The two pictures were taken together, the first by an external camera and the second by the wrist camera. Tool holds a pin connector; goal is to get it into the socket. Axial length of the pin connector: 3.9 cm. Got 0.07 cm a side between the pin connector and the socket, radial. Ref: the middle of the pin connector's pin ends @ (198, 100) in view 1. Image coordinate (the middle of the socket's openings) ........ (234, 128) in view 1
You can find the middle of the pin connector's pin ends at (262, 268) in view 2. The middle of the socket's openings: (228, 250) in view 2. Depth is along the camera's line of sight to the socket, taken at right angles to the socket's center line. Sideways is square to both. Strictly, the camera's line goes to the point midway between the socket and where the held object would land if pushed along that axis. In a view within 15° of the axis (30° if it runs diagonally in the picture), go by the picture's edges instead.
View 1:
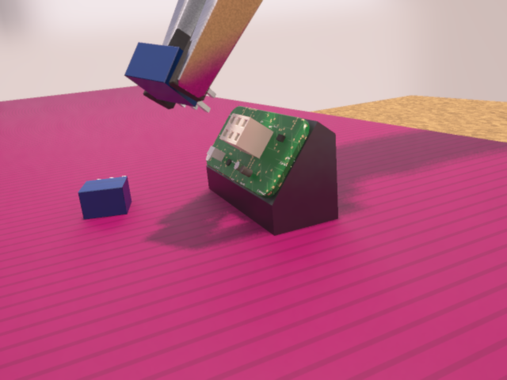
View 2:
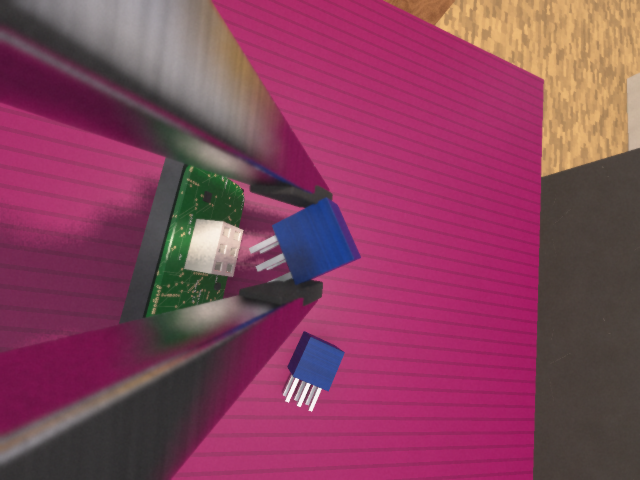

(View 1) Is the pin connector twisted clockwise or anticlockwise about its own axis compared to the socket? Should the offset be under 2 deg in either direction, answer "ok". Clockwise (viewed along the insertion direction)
Anticlockwise

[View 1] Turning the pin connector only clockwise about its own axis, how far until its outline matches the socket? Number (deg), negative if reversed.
+11

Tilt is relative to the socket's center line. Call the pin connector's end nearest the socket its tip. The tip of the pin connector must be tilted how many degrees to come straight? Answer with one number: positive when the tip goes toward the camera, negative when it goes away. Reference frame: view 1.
+30°

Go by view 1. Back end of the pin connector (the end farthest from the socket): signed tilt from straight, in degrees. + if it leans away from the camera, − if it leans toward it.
-30°

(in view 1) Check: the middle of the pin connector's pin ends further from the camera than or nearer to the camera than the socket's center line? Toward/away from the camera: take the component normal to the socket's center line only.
Further

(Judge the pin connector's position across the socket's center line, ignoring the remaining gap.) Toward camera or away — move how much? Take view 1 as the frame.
5.9 mm toward the camera.

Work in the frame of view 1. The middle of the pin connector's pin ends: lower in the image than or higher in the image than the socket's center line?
Higher

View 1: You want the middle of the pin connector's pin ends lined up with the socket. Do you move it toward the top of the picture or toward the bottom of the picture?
Down

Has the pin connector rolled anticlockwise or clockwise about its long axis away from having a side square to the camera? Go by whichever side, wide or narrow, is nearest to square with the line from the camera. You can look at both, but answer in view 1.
Anticlockwise
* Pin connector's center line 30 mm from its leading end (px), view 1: (163, 71)
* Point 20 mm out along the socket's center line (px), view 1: (202, 109)
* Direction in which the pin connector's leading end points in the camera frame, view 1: [0.44, 0.27, 0.86]
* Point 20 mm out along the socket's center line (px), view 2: (265, 255)
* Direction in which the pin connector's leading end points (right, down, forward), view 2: [-0.87, 0.41, 0.26]
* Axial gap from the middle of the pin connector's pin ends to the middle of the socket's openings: 22.3 mm
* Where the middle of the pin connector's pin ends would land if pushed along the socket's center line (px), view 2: (220, 261)
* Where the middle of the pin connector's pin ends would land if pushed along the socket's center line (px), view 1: (233, 121)

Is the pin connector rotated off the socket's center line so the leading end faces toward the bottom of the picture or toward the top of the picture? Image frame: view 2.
Down
